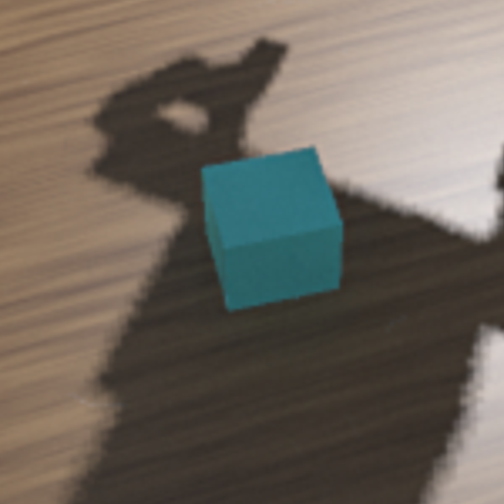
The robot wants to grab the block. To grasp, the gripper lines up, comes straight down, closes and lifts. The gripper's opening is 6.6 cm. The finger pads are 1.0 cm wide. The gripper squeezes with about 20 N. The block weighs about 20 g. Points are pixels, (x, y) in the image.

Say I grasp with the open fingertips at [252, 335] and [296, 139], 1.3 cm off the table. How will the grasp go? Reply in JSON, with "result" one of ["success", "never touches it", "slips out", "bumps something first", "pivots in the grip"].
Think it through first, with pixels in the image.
Way in: clear.
The fingers overlap it by 1.4 cm from their tips.
Width at the pads: 3.3 cm
Once gripped, the pads press on it about 15° from head-on.
Weight: about 20 g
Center of mass: [271, 228], 0.2 cm horizontally from the middle of where it's gripped
The pads can hold that.
Answer: {"result": "success"}
